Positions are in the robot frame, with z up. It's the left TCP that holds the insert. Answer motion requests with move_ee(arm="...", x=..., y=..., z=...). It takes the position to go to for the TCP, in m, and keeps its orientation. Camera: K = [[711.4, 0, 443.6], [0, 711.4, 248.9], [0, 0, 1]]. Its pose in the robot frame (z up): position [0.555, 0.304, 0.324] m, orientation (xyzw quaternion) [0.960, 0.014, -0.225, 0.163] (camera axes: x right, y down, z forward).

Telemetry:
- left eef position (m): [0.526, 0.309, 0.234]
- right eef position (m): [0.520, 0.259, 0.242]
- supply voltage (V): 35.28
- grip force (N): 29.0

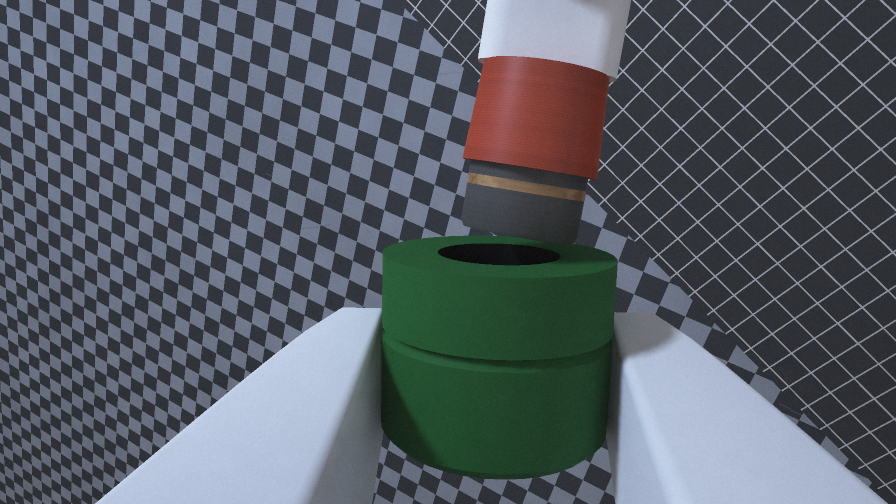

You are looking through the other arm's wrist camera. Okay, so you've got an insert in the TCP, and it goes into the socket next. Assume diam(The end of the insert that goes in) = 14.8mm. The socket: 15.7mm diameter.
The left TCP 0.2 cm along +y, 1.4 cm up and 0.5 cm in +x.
move_ee(arm="left", x=0.531, y=0.311, z=0.248)
